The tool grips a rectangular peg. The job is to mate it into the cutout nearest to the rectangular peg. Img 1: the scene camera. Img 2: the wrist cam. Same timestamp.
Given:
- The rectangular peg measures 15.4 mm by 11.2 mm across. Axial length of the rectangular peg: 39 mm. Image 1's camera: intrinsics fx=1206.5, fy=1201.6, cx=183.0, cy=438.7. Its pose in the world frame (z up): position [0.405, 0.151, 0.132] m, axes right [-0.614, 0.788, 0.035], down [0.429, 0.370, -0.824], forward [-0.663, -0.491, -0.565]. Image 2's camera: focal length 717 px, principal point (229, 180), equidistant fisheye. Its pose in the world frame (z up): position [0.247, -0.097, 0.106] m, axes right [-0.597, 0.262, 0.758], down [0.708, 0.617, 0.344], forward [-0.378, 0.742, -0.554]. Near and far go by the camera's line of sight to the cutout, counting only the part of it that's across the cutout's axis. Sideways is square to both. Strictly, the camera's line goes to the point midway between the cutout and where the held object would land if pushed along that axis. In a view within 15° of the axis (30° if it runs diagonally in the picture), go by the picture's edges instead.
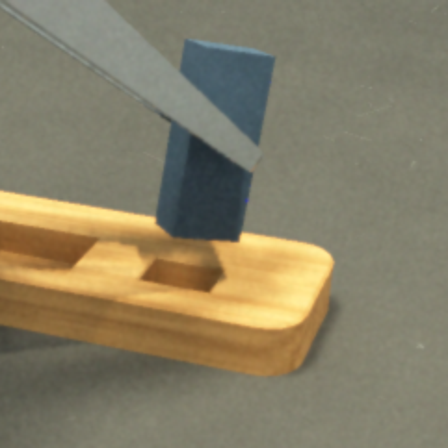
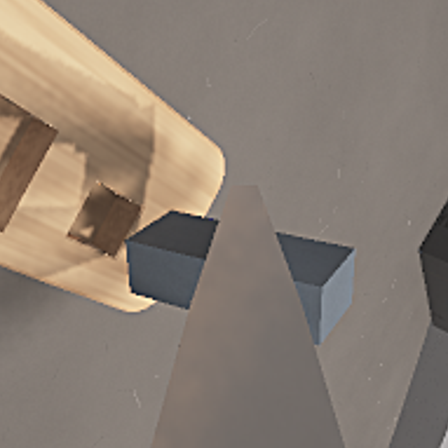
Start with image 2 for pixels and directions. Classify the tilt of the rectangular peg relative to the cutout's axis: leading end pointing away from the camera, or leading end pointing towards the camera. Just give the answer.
Towards
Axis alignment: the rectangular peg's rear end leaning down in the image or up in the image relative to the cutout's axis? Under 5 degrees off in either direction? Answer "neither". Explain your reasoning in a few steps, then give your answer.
Leading end at (151, 250)
30 mm back along its center line: (292, 285)
If it were straight, that would be at (273, 319)
The difference has a component of 39.8 px up in the image
At about 5.75 px/mm, that's 39.8 / 5.75 = 6.9 mm
Its rear end leans asin(6.9 / 30) = 13° that way, so its leading end points down in the image
=> Up
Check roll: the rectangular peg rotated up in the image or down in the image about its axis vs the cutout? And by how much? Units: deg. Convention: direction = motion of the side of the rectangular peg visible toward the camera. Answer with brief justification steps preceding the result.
Across its leading end, its midline runs from (149, 224) to (153, 275)
Matched to the cutout, that would run from (159, 223) to (142, 277)
So it's rolled about 39° down in the image
=> Down, 39 degrees
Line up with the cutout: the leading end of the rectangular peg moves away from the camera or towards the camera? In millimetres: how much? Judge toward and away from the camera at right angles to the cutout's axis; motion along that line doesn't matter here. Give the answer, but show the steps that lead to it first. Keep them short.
Image 2: leading end at (151, 250), cutout at (107, 221)
Image 1: leading end at (196, 232), cutout at (181, 273)
Let g be the gap along the axis, d the offset away from image 2's camera, and s the offset downward in image 2
s ≈ 0.5 mm
In image 2 it looks 10.2 mm out along the axis: 0.76 g + 0.65 d = 10.2
In image 1 it looks 2.9 mm across the axis (right is positive): 0.94 d - 0.33 s = 2.9
Solving: g = 10.6 mm, d = 3.3 mm
=> Towards, 3.3 mm
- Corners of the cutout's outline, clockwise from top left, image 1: (156, 256), (225, 268), (208, 292), (137, 278)
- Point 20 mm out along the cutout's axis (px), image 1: (185, 188)
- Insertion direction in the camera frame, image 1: [-0.04, 0.82, 0.57]
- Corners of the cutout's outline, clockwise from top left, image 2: (97, 181), (143, 208), (116, 258), (67, 236)
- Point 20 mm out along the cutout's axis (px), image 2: (178, 263)
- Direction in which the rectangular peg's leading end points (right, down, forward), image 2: [-0.87, -0.16, 0.46]
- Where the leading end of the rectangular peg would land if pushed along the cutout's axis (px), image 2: (114, 229)
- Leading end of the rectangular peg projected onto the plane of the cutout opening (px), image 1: (194, 277)
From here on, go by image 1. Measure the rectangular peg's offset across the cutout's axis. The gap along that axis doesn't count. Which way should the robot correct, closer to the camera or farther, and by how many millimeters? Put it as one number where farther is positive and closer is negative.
+1.5 mm
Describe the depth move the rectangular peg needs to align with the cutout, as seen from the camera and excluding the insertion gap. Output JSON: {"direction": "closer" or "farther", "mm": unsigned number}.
{"direction": "farther", "mm": 1.5}
